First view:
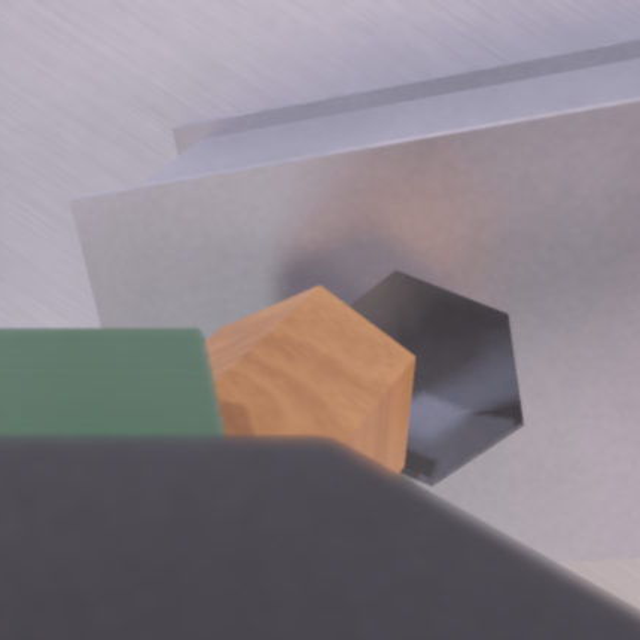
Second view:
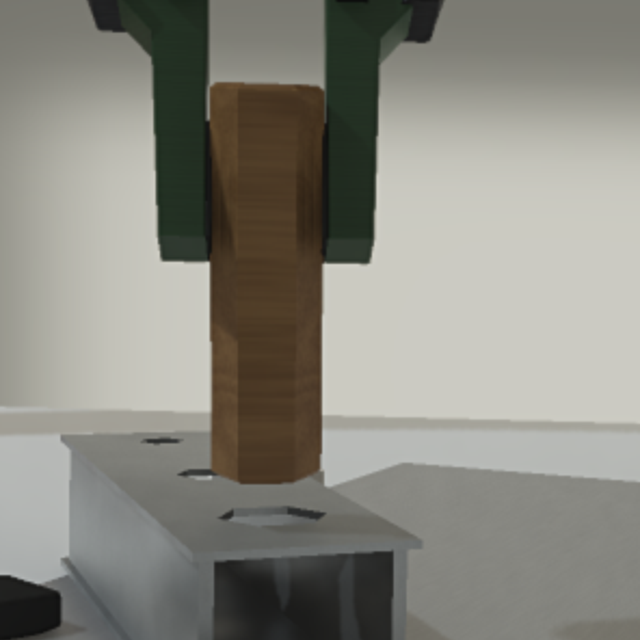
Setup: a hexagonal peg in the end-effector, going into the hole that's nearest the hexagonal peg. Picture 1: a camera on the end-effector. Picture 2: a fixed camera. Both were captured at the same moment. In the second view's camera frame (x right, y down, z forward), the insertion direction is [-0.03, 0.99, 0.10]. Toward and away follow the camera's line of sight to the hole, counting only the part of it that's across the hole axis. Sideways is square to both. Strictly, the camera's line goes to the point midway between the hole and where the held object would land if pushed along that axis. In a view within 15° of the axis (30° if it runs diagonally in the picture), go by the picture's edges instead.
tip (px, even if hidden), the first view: (315,392)
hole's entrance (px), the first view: (414,381)
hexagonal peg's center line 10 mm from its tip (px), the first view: (284,427)
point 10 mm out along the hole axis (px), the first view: (395,416)
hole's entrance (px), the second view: (272,515)
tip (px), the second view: (266,474)
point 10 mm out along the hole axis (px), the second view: (273,470)
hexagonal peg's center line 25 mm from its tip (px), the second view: (266,358)
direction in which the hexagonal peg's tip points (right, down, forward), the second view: [-0.03, 0.99, 0.16]
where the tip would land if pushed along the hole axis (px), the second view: (265,522)
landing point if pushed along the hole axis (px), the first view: (339,357)

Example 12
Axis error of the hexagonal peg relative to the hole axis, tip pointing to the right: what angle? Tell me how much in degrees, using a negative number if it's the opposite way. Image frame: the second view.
1

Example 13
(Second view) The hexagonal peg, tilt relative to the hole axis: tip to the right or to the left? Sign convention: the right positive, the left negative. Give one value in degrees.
1

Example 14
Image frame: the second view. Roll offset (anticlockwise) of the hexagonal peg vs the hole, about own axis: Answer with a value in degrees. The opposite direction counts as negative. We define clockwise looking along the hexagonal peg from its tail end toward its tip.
-14

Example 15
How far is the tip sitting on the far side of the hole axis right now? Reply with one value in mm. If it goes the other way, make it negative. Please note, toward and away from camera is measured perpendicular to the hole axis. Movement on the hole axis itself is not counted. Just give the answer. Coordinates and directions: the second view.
-8.3

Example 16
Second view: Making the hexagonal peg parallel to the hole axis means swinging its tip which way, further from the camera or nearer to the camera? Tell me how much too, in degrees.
4 degrees nearer

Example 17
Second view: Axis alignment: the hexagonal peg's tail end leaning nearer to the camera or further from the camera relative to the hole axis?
nearer
